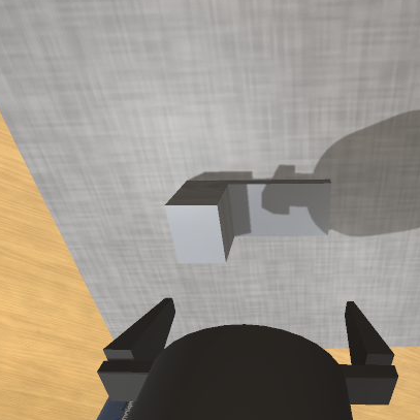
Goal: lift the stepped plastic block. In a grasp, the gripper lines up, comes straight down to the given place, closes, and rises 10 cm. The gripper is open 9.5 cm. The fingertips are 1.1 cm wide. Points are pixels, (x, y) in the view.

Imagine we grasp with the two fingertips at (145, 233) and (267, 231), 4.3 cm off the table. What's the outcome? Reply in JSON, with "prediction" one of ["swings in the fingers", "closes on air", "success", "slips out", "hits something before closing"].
{"prediction": "success"}
